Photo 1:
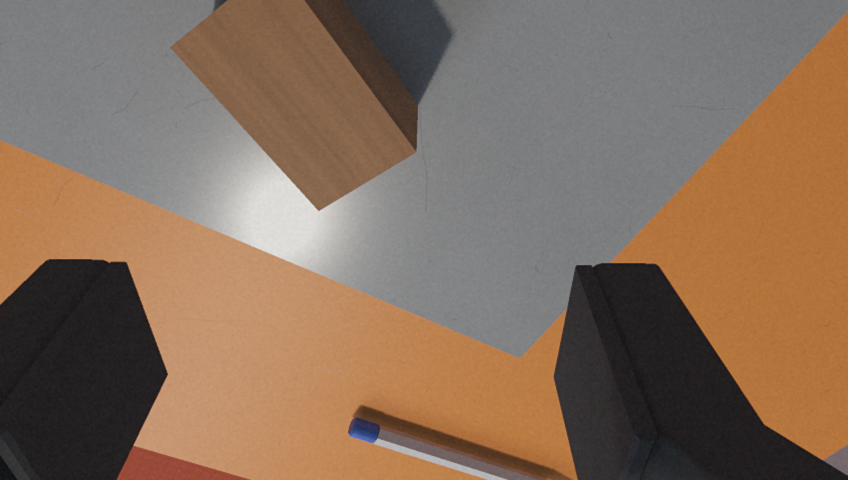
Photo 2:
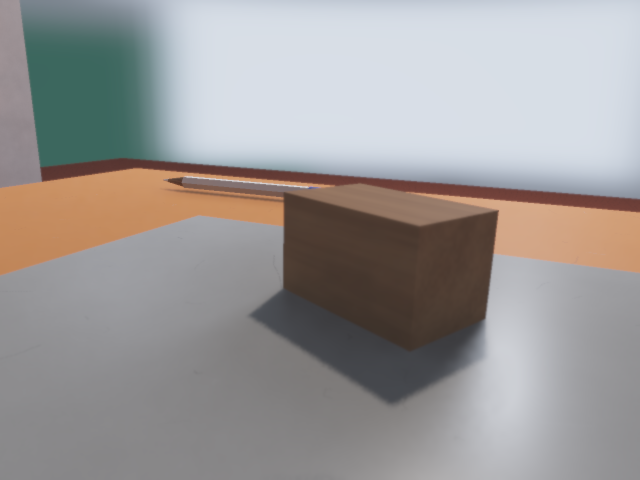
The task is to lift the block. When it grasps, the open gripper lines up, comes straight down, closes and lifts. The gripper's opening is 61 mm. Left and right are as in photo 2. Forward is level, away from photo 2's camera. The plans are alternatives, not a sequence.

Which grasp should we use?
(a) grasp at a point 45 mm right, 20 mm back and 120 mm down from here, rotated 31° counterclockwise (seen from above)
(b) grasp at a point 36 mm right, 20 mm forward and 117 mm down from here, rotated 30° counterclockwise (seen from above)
(a)

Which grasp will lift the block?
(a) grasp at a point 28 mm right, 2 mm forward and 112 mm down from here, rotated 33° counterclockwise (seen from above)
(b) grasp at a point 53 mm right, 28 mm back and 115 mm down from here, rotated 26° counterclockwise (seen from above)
(a)

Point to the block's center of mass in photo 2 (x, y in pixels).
(380, 252)

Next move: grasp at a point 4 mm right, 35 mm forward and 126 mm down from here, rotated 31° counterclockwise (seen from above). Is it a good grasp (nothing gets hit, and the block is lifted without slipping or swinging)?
Yes

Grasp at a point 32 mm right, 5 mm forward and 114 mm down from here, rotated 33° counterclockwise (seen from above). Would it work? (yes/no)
yes

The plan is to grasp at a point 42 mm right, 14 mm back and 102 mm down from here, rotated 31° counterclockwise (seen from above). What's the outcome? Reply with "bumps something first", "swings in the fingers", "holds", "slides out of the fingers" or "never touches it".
holds

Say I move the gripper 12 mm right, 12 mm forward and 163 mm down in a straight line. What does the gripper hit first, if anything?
The block

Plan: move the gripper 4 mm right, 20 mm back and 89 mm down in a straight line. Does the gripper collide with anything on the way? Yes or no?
No

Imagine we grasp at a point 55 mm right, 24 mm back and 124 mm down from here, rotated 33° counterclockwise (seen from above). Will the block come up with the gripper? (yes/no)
no

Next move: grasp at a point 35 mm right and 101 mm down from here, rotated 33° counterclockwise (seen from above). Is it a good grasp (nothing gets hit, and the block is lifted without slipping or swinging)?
Yes.
